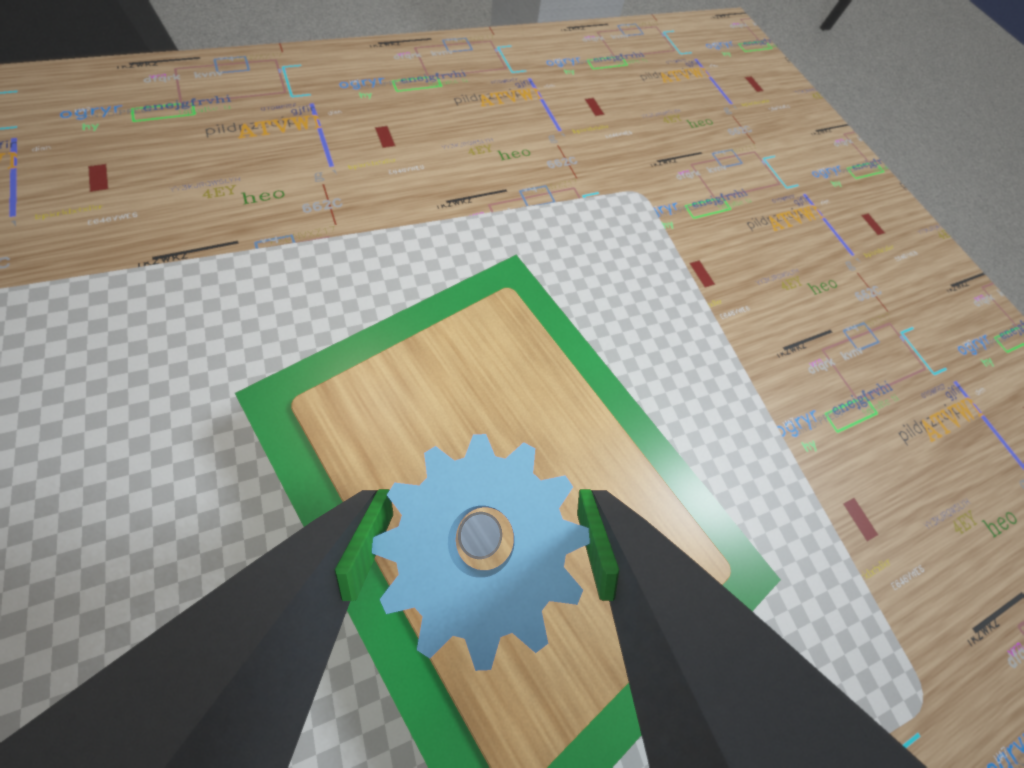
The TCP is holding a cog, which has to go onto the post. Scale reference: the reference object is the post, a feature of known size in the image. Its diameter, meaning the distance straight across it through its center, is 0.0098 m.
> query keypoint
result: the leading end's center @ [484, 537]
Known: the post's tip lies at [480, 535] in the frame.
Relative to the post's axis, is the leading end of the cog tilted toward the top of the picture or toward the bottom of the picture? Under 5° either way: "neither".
neither
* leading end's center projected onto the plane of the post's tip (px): [480, 535]
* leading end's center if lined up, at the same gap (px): [484, 537]
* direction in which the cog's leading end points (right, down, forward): [0.00, 0.34, 0.94]

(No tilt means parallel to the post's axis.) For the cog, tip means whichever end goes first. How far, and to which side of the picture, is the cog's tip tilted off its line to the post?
7° to the right

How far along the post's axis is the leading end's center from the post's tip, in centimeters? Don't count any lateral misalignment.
Unclear when looking along the axis: about 1.00 to 2.10 cm. A side view would settle it.
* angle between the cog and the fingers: 41°
